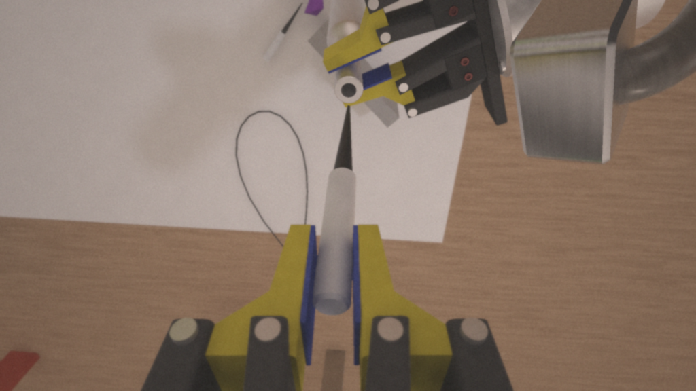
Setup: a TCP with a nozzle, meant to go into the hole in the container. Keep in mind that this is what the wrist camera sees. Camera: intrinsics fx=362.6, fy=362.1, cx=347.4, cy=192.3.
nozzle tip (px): [348, 106]
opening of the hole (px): [348, 90]
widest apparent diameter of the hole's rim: 16 px
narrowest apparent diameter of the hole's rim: 14 px
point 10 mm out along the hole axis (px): [348, 100]
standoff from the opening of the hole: 2.0 cm
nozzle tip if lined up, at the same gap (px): [348, 111]
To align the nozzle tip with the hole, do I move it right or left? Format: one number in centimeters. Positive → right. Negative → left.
0.0
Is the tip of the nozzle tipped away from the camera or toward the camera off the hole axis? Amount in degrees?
0.0°
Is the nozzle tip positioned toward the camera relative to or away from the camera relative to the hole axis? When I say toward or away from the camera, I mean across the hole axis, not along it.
toward
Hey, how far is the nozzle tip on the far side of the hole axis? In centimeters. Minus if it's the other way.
-0.2
